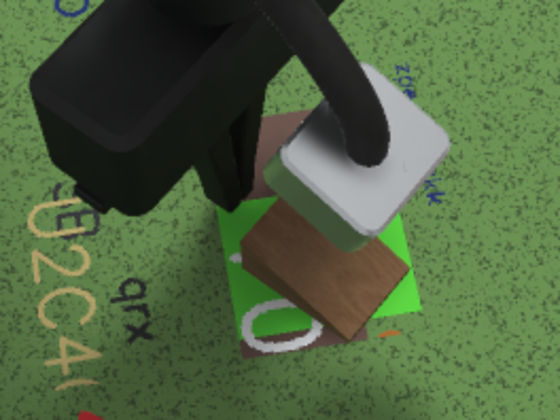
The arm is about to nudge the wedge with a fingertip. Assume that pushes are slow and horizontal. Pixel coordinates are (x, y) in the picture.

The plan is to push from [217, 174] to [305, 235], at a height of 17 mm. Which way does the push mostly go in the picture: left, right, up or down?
right

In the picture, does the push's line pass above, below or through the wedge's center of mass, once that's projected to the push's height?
Through it

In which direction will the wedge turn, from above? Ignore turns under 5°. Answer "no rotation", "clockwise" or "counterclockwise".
no rotation
